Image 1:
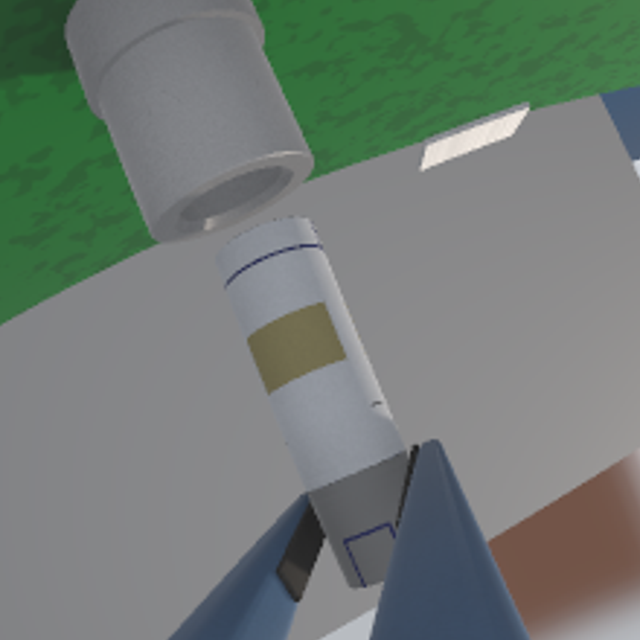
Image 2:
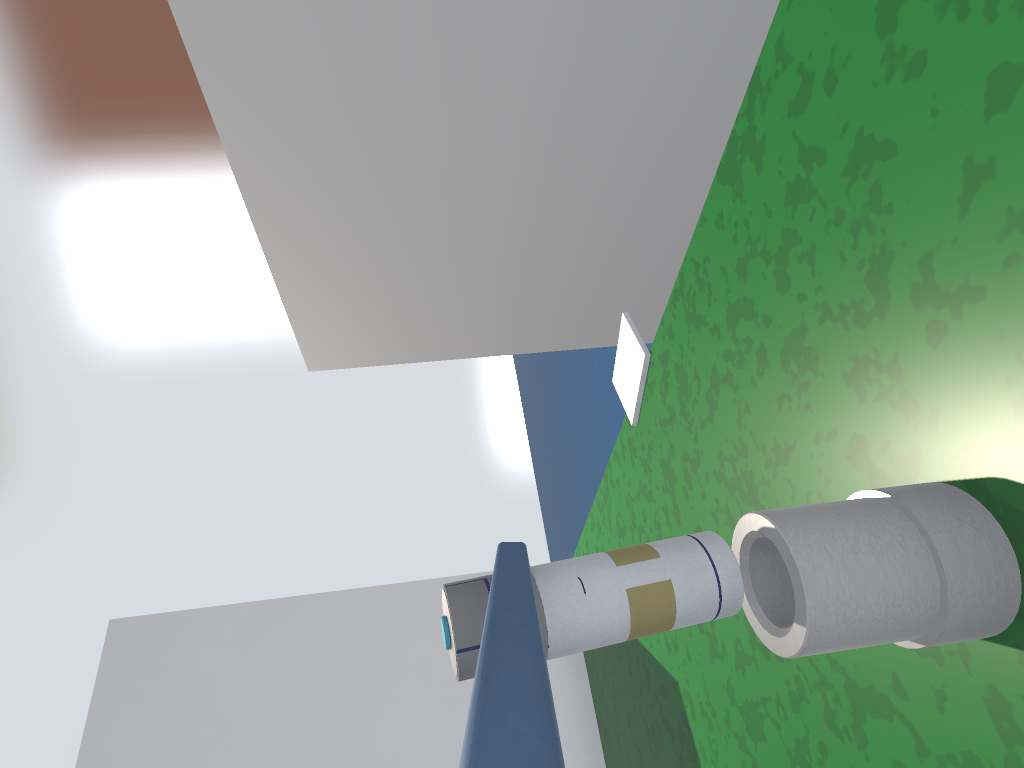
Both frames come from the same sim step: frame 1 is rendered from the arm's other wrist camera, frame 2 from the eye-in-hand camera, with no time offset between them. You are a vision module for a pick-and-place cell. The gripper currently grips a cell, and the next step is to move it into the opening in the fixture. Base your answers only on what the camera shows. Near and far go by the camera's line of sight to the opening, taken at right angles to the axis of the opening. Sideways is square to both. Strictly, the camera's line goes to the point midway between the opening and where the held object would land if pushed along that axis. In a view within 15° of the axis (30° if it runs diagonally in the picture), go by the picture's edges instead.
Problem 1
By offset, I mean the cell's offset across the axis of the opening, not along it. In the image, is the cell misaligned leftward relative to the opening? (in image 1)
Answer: No

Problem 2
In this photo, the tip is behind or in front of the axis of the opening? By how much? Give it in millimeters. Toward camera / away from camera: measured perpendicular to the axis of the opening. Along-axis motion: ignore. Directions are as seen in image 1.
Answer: behind, 5.2 mm

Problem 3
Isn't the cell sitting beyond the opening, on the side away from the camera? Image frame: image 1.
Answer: Yes

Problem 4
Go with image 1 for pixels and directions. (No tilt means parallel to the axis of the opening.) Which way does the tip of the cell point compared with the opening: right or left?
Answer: Right

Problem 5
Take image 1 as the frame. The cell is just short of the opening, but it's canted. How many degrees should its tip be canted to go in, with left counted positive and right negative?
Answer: +3°

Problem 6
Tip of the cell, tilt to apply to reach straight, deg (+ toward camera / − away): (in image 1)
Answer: 6°

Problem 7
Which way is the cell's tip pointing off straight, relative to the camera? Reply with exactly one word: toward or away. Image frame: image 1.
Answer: away
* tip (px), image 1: [263, 241]
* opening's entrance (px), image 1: [233, 200]
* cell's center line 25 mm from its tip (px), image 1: [307, 354]
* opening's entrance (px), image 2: [764, 582]
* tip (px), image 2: [719, 572]
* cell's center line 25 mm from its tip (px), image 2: [630, 592]
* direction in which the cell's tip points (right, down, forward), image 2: [0.96, -0.12, 0.24]
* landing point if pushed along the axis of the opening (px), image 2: [753, 567]
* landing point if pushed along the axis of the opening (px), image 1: [246, 202]

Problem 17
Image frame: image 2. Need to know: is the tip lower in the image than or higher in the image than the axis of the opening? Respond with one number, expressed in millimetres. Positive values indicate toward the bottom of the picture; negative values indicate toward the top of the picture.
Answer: -3.9

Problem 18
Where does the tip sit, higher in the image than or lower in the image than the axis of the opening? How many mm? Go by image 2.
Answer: higher, 3.9 mm
